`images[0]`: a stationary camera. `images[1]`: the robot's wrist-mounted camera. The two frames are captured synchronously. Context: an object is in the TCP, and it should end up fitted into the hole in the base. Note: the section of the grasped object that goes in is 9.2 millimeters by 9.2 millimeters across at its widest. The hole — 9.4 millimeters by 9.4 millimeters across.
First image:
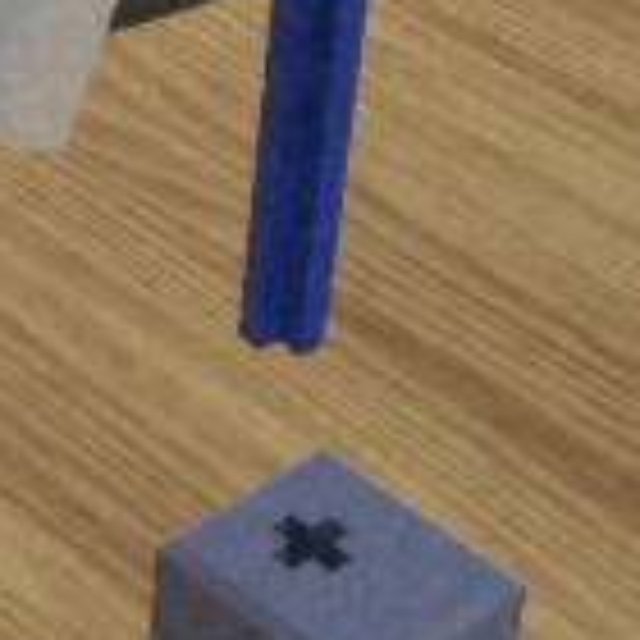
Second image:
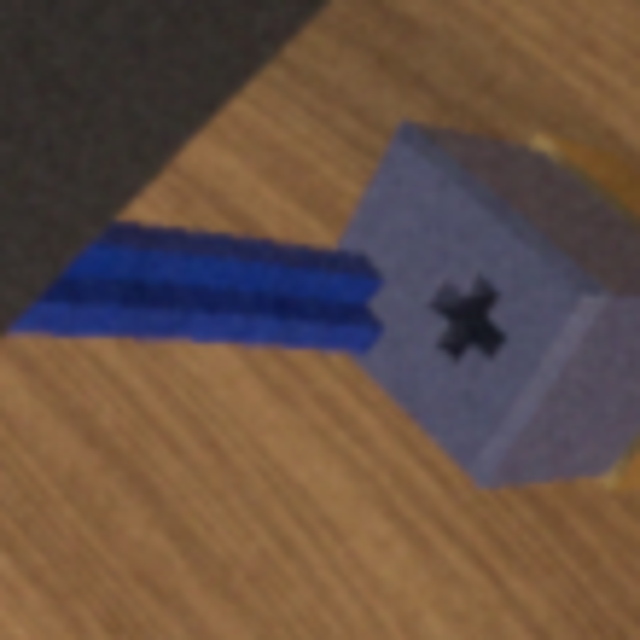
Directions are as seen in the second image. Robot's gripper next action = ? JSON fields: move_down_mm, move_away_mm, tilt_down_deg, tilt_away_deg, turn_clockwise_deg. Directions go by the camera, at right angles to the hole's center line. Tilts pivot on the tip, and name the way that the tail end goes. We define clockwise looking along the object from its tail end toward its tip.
{"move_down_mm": 1.1, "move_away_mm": 5.3, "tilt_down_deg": 3, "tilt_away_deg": -1, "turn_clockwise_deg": -9}

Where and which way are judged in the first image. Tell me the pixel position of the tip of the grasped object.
(282, 331)

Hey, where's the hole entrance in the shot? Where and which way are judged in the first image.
(310, 541)

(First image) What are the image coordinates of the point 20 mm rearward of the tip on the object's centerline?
(299, 180)

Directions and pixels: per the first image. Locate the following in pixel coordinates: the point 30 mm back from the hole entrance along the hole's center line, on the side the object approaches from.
(335, 326)

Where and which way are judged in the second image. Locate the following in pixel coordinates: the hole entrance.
(466, 319)

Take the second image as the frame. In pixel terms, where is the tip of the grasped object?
(350, 303)

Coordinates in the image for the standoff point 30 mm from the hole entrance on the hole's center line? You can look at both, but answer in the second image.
(299, 315)

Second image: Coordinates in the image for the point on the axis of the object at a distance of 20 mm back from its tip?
(203, 287)

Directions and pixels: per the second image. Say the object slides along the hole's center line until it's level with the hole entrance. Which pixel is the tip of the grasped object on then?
(509, 310)

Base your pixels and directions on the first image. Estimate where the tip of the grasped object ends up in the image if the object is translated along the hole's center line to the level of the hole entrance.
(260, 540)
